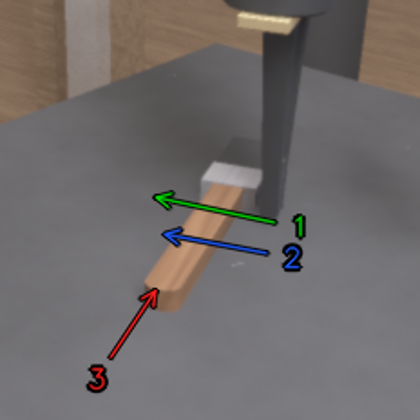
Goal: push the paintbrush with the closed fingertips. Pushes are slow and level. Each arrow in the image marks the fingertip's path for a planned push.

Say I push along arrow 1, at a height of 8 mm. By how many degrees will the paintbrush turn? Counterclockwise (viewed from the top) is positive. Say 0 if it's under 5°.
-30
